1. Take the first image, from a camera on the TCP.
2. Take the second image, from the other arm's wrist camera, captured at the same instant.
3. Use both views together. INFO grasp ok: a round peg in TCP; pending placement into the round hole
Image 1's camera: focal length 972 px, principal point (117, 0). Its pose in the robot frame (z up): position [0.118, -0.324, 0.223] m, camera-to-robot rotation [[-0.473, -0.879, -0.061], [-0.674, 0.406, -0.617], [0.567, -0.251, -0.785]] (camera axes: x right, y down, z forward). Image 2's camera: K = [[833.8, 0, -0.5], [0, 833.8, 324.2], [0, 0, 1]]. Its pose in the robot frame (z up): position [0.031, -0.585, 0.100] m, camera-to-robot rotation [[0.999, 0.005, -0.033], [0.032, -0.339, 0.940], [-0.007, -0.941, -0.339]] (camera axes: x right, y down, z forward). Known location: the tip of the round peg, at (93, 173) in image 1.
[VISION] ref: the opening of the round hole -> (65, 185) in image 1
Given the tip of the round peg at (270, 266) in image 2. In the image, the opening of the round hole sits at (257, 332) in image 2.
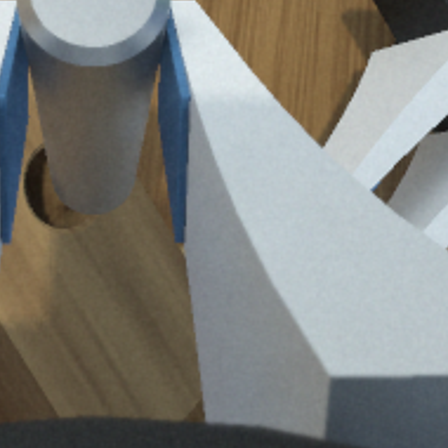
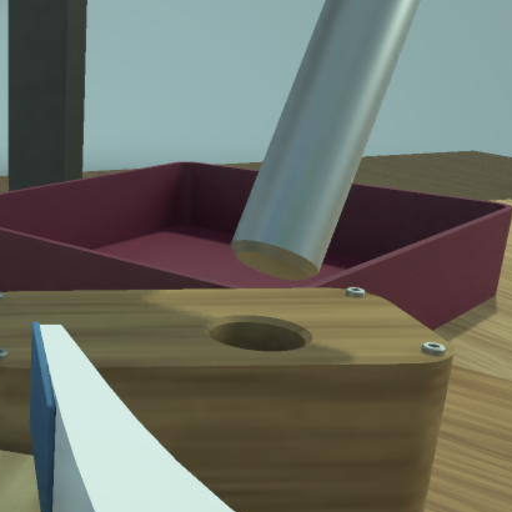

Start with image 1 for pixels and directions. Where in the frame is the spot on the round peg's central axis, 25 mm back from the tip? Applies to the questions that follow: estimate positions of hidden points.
(93, 145)
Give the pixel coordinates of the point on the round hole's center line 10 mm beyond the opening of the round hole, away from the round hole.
(90, 180)
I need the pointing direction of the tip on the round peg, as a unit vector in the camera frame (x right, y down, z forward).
[-0.02, 0.37, 0.93]
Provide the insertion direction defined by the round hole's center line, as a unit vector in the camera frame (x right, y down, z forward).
[-0.57, 0.25, 0.78]
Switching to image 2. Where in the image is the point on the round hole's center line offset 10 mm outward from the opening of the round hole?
(262, 283)
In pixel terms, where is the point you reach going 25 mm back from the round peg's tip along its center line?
(315, 149)
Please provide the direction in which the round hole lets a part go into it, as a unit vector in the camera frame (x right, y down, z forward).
[0.01, 0.94, 0.34]
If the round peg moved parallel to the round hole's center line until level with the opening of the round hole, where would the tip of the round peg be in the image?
(264, 330)
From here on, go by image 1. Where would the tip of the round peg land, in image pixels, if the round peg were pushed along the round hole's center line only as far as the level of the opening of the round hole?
(59, 180)
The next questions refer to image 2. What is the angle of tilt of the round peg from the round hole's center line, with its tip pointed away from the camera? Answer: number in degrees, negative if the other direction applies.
-30.6
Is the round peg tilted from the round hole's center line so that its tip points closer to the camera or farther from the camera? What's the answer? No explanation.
closer
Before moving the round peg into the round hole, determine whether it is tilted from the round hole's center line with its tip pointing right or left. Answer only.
left
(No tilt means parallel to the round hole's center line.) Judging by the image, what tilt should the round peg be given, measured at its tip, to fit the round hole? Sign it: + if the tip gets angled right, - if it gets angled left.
13.9°
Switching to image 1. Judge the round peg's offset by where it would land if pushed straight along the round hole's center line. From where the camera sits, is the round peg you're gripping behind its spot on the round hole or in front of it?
In front
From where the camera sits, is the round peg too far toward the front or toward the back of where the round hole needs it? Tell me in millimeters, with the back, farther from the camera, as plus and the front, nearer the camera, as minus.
-1.3 mm
